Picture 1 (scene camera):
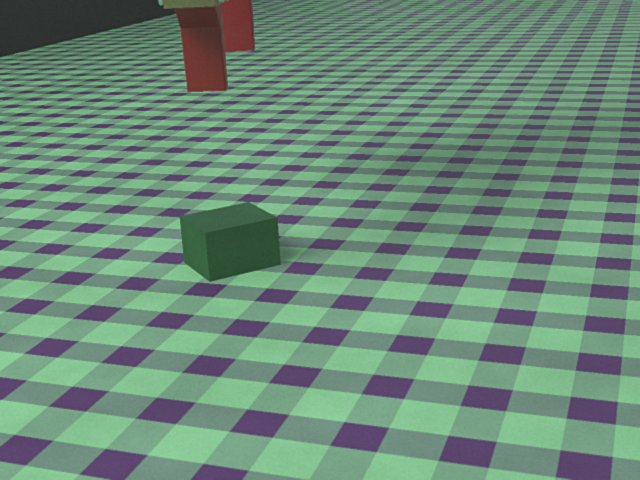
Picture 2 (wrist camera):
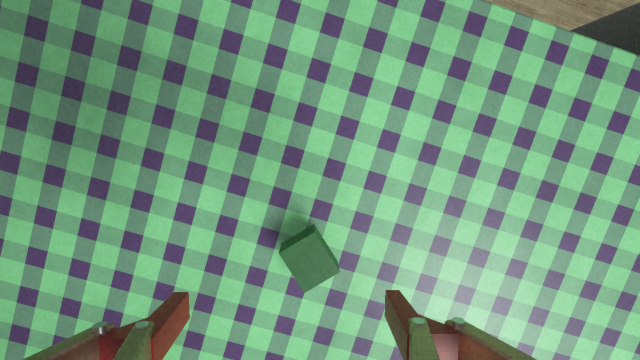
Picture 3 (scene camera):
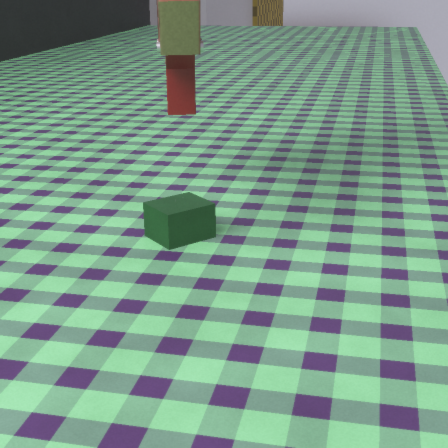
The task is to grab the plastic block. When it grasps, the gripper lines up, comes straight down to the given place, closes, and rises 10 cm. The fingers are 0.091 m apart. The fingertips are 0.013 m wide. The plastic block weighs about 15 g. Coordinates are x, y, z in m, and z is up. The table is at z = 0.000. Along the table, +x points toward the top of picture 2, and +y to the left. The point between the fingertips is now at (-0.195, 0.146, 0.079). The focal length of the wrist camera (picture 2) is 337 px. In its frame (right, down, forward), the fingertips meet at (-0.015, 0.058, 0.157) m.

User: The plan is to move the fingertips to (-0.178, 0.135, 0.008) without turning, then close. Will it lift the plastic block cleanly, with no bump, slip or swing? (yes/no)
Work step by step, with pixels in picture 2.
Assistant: Open fingertips: (242, 227) and (378, 227)
Their height above the table: 0.008 m
Way in: clear.
The fingers overlap it by 0.012 m from their tips.
They meet a corner or a slope.
That's too steep for friction to hold.
Answer: no

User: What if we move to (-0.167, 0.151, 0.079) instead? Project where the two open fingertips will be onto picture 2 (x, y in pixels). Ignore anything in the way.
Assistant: (175, 246) and (376, 245)

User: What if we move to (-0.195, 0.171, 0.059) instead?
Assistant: (153, 287) and (328, 285)

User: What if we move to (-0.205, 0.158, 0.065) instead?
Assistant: (175, 310) and (354, 308)

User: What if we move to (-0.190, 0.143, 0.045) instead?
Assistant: (215, 266) and (377, 265)

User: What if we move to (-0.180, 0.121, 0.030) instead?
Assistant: (257, 240) and (407, 239)

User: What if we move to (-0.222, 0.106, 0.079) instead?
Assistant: (277, 357) and (466, 354)
